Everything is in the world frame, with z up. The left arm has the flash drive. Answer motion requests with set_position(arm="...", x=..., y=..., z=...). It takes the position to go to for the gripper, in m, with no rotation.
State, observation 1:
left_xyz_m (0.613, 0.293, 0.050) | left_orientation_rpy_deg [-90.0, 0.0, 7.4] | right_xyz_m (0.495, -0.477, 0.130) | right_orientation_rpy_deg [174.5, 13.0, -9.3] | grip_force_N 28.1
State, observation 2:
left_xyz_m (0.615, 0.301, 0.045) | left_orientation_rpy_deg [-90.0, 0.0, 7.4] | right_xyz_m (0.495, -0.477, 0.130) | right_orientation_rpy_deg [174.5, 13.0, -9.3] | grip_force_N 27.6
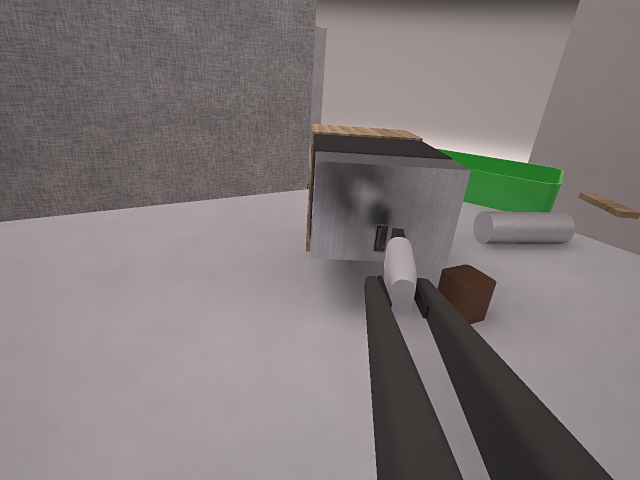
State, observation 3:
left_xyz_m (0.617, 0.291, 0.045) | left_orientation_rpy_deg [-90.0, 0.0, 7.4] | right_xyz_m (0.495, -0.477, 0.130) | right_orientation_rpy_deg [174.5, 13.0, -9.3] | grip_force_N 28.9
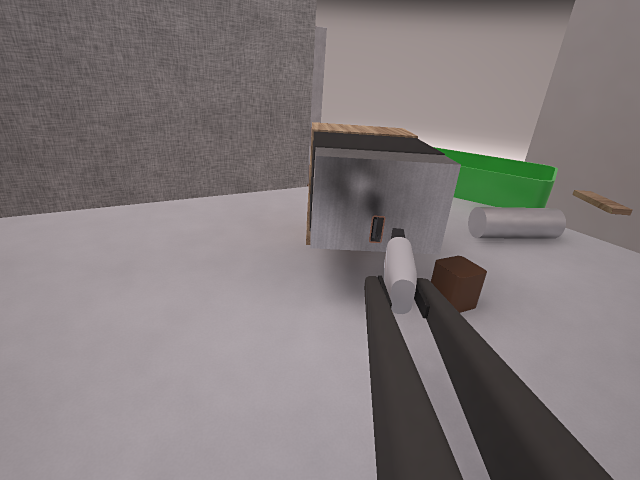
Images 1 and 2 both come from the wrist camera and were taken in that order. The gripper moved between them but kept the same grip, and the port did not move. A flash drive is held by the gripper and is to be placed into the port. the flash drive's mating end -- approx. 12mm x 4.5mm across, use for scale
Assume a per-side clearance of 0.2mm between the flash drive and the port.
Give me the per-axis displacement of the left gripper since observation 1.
(0.004, -0.002, -0.005)

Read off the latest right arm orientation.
[174.5, 13.0, -9.3]

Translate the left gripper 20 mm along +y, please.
set_position(arm="left", x=0.617, y=0.311, z=0.045)
